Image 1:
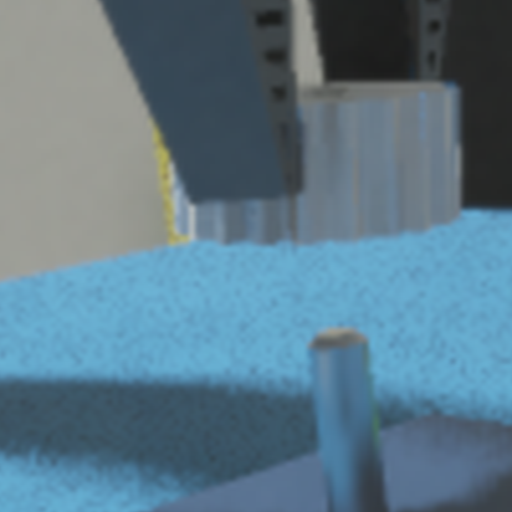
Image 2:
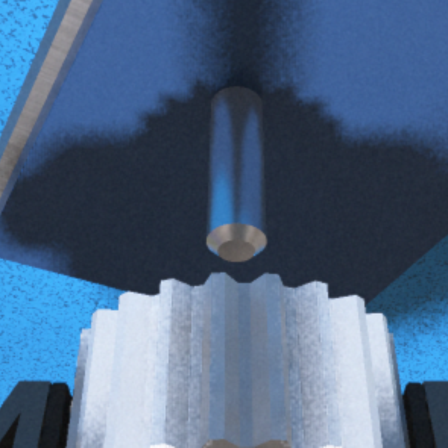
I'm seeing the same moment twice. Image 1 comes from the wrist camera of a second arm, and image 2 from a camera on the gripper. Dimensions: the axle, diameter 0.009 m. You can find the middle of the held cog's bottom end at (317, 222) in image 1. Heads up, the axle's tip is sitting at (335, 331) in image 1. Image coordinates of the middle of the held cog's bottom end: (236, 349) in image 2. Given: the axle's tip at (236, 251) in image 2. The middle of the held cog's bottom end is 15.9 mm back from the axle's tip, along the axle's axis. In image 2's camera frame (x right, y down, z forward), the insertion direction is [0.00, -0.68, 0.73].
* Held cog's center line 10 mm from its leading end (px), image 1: (314, 151)
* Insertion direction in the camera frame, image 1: [0.13, 0.96, 0.27]
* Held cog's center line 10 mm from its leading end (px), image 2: (237, 427)
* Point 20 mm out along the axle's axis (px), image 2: (236, 381)
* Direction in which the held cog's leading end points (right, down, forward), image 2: [-0.01, -0.74, 0.68]
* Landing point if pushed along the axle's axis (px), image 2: (236, 248)
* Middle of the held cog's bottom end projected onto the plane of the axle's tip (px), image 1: (331, 331)
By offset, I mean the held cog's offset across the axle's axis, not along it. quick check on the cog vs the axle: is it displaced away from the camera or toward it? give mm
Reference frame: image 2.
toward the camera, 0.7 mm
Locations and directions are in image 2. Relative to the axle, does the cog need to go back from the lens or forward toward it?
Back from the lens, 0.7 mm.
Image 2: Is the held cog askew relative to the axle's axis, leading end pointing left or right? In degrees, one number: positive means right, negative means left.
-0.5
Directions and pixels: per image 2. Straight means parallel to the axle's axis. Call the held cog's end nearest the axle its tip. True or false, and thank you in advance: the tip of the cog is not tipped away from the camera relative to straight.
True
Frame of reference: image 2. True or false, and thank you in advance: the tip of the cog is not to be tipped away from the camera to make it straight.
False
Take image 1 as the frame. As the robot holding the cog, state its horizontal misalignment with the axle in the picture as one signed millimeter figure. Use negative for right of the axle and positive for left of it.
+0.6 mm
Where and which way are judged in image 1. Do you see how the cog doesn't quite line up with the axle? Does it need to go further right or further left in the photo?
It needs to go further right.
